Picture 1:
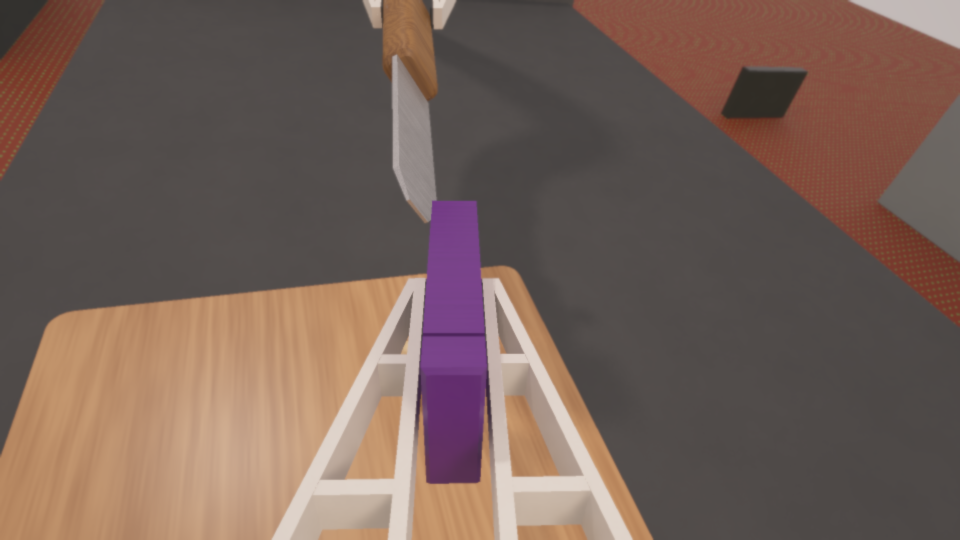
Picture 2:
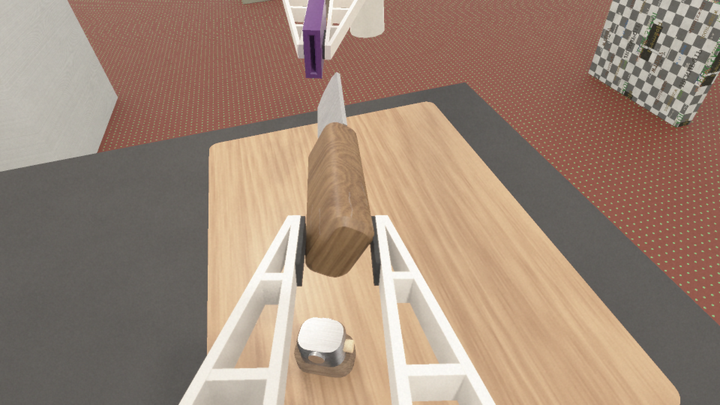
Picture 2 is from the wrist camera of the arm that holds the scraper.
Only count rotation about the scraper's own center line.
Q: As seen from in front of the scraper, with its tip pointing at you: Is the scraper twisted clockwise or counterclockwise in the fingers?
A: counterclockwise

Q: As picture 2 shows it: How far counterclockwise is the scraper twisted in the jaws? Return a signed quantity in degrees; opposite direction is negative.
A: -27.9

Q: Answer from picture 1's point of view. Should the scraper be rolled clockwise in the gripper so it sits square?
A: yes

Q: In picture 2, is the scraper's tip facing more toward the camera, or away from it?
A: away

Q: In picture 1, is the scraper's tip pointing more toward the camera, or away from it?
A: toward

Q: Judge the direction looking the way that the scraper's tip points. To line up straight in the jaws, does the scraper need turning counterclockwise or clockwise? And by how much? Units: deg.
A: counterclockwise, 27.9°
